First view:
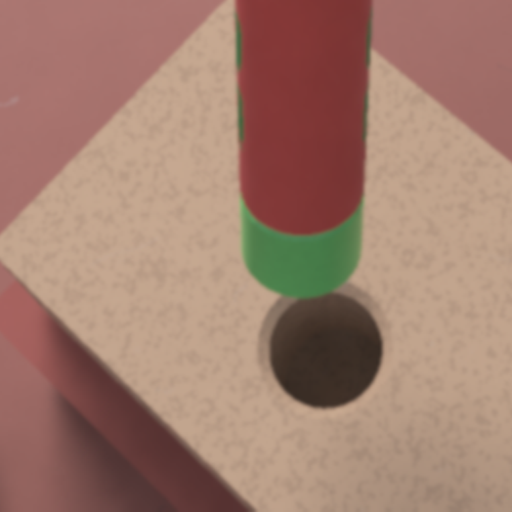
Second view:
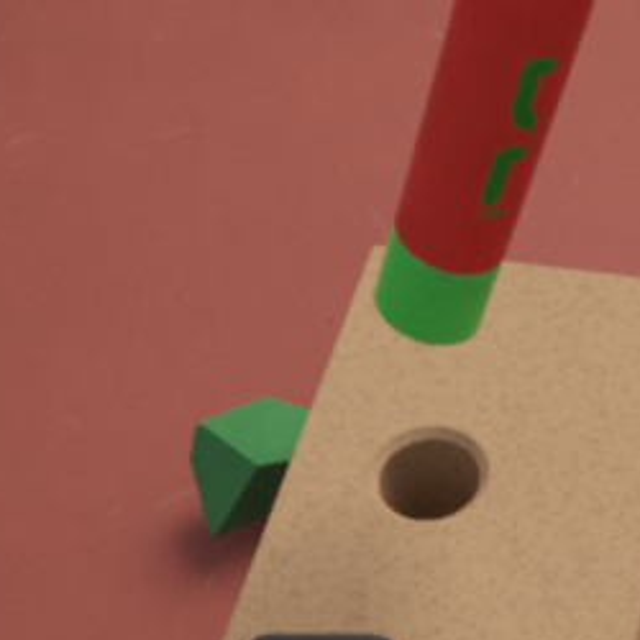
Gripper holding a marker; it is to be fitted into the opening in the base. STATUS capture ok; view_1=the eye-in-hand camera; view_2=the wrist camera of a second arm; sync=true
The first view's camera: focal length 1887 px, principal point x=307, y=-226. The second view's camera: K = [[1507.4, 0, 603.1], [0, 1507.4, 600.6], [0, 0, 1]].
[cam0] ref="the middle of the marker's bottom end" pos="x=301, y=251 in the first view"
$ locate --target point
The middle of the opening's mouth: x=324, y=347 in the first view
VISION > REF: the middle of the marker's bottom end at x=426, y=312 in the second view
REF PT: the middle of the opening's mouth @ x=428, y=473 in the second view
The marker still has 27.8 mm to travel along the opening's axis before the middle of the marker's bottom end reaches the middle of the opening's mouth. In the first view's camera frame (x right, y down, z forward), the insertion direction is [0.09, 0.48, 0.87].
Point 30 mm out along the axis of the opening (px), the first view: x=299, y=282
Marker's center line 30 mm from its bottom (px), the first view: x=302, y=61
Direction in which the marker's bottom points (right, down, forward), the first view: [-0.01, 0.76, 0.65]
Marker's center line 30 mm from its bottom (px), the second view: x=495, y=92
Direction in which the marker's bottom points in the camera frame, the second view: [-0.32, 0.59, 0.75]
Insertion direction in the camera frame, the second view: [0.03, 0.53, 0.84]
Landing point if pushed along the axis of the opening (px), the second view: x=454, y=461
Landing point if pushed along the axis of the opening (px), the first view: x=324, y=314
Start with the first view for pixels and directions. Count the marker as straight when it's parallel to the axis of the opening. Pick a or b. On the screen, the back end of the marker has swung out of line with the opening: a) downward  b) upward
b
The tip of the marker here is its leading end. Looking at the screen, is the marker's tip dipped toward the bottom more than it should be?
Yes
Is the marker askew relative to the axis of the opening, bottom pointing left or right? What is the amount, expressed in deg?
Left, 5°
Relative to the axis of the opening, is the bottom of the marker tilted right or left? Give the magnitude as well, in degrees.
Left, 5°
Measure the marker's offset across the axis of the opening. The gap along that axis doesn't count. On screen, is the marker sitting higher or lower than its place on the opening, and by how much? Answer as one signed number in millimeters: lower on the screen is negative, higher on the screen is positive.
+3.8 mm
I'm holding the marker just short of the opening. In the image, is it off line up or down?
up
